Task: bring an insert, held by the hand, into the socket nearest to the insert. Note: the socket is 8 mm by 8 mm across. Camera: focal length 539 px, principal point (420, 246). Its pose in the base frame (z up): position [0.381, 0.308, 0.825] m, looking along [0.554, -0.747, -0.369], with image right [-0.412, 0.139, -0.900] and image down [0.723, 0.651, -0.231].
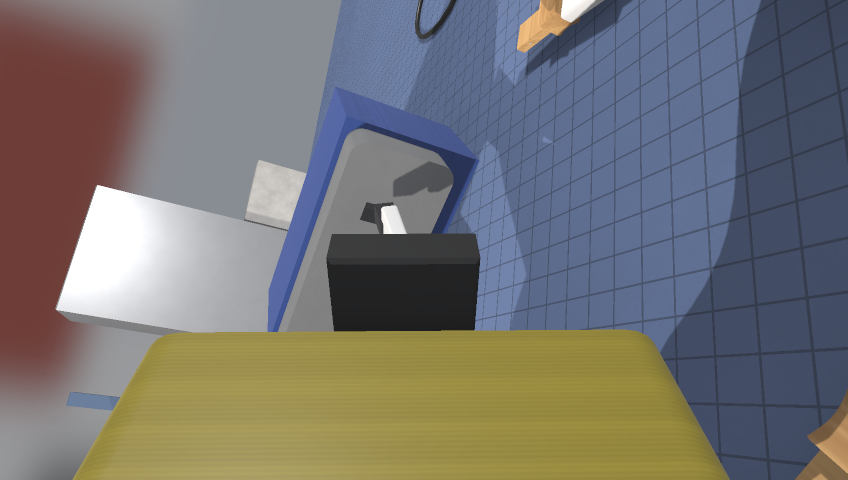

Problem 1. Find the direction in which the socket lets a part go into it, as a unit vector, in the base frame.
[0.21, -0.98, 0.00]
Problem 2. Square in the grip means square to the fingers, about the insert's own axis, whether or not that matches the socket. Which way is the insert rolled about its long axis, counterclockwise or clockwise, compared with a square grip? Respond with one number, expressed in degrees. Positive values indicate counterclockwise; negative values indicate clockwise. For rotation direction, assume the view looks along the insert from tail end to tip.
0
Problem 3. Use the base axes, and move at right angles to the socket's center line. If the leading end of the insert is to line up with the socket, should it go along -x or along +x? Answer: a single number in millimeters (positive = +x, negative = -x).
5.7
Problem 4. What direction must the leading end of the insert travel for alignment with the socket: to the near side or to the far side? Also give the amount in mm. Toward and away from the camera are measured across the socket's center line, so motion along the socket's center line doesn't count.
4.1 mm to the far side
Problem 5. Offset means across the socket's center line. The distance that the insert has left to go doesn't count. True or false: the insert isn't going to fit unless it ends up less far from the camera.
False
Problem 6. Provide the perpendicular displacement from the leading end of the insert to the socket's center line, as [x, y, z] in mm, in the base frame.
[5.7, 1.2, 0.9]
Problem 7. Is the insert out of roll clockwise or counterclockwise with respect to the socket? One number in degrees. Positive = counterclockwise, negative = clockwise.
23
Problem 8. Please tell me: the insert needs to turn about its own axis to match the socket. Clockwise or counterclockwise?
clockwise
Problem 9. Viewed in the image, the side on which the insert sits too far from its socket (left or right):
Right
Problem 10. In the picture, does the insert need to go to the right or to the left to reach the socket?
It needs to go to the left.
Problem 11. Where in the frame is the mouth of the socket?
(372, 213)
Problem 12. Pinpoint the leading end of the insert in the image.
(383, 210)
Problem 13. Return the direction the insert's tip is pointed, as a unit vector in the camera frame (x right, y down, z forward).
[-0.23, -0.53, 0.82]
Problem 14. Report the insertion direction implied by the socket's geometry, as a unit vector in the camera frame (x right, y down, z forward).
[-0.22, -0.49, 0.85]
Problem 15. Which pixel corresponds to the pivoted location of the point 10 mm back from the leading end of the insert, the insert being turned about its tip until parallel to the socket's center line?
(387, 221)
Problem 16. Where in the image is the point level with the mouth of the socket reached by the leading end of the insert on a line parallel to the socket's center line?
(379, 201)
